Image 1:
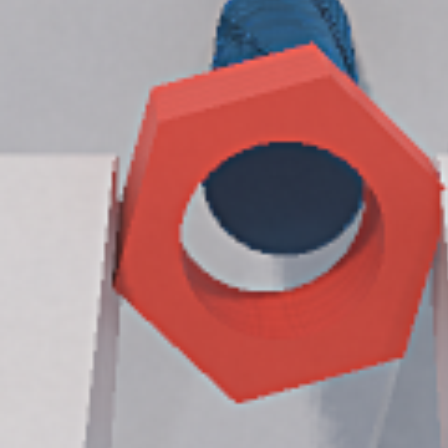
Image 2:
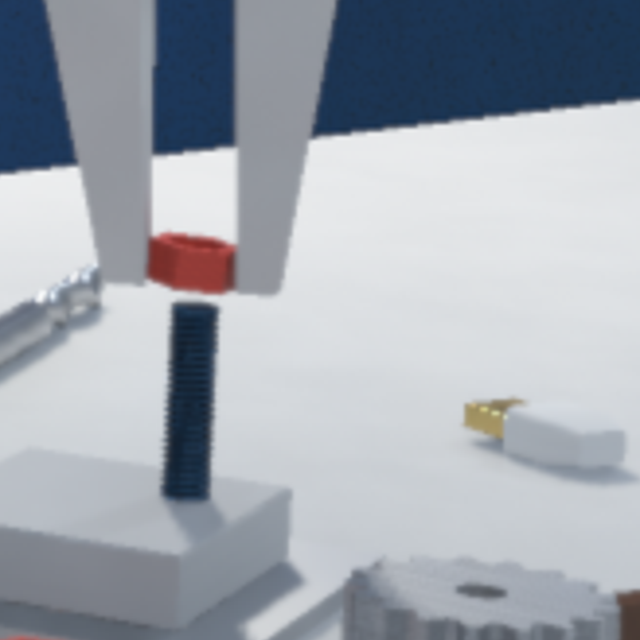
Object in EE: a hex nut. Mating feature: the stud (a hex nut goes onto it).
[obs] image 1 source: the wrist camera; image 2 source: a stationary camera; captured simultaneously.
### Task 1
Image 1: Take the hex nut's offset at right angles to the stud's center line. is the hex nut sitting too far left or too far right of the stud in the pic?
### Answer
too far left

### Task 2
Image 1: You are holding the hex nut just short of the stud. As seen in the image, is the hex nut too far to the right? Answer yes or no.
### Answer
No

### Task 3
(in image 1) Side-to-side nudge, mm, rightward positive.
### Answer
0.8 mm

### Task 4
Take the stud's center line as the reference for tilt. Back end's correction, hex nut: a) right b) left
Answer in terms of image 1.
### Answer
b
